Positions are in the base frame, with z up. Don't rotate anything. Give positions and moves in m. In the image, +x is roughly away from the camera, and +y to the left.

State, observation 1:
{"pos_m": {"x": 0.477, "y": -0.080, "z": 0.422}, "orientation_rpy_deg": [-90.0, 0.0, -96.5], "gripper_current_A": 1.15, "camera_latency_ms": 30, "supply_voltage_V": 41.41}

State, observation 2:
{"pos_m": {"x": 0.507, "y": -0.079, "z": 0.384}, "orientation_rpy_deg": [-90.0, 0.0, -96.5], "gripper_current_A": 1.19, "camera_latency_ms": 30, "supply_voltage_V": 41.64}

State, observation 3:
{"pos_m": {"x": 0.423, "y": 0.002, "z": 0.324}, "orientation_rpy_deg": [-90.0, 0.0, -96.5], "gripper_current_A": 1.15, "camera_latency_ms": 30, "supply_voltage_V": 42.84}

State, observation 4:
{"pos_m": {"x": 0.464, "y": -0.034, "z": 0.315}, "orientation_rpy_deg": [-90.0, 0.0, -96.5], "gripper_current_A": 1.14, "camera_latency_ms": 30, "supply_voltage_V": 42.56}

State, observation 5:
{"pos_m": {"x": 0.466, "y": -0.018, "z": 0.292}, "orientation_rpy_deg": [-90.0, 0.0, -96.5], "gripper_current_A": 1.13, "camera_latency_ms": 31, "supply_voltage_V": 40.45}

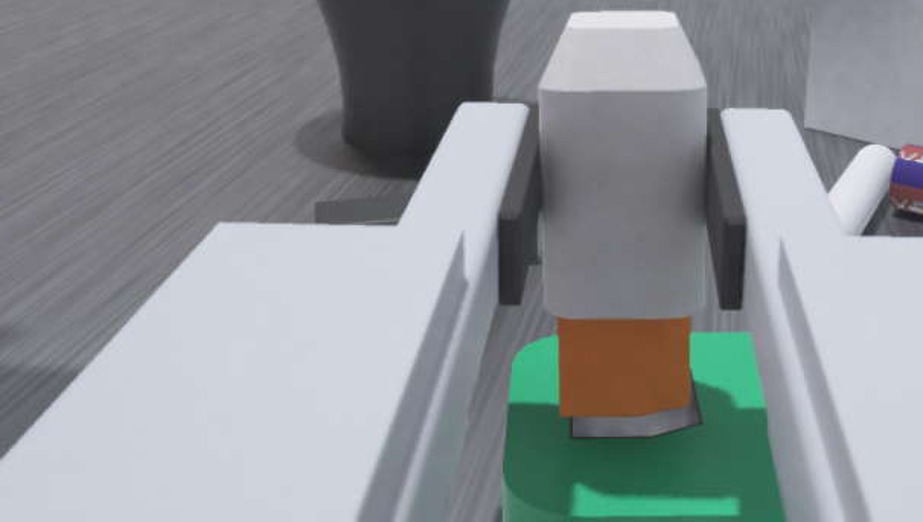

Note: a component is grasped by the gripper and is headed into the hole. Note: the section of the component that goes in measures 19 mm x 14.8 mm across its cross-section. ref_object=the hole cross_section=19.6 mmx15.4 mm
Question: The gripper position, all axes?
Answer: {"x": 0.466, "y": -0.018, "z": 0.292}

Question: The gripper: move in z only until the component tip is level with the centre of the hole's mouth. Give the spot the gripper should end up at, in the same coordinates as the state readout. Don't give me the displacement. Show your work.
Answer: Now at {"x": 0.466, "y": -0.018, "z": 0.292}
Move by {"x": 0.000, "y": 0.000, "z": -0.005}
x: 0.466 + 0.000 = 0.466
y: -0.018 + 0.000 = -0.018
z: 0.292 - 0.005 = 0.287
Answer: {"x": 0.466, "y": -0.018, "z": 0.287}
